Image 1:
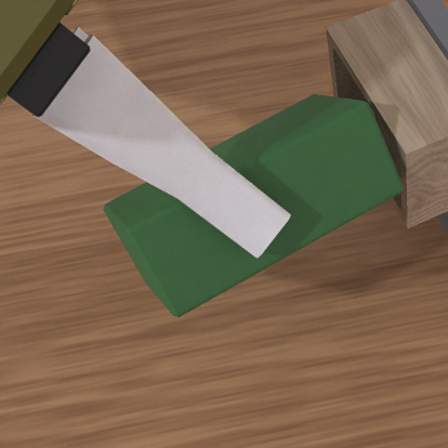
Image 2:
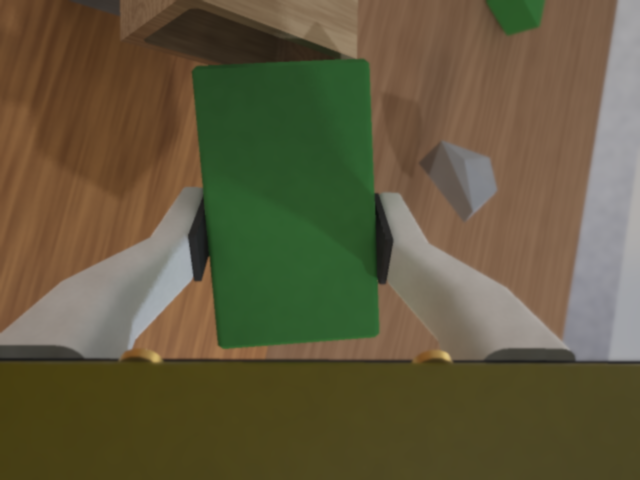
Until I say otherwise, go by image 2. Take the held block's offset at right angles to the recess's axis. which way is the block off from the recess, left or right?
right
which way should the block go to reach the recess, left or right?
left
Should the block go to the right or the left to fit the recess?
It should go to the left.
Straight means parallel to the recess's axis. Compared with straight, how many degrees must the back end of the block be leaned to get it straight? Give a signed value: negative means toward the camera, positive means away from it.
-5°
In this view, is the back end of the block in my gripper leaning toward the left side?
No
